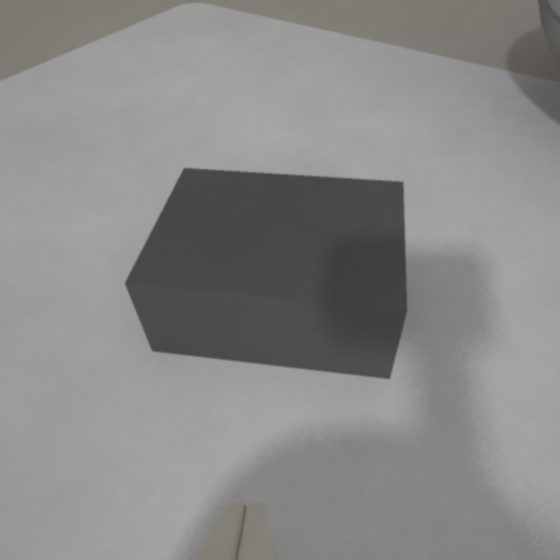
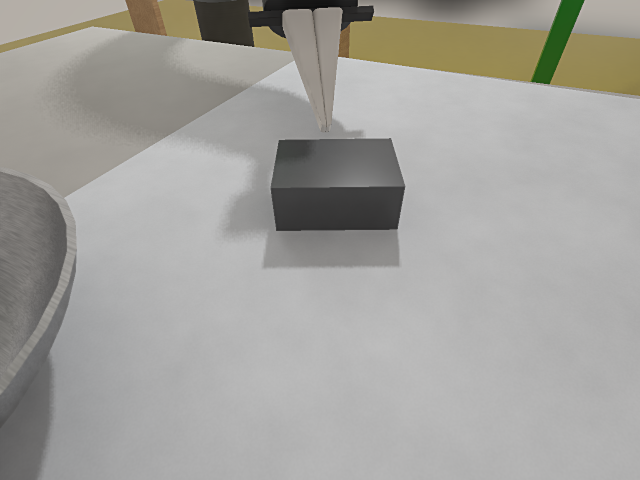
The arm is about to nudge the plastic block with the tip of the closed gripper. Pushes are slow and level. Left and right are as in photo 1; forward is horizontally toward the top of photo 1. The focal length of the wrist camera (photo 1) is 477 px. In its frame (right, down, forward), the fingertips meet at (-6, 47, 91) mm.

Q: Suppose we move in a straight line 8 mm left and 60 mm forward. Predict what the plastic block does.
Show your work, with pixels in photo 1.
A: The push goes from (247, 526) to (228, 292).
In photo 1, it goes mostly up.
The center of mass is at (279, 265).
The push's line passes left of the center of mass.
Pushing up, left of the center of mass, turns it clockwise.
Answer: It slides, and turns clockwise by about 20° (seen from above).

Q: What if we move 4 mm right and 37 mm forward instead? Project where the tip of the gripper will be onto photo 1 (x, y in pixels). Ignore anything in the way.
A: (269, 361)
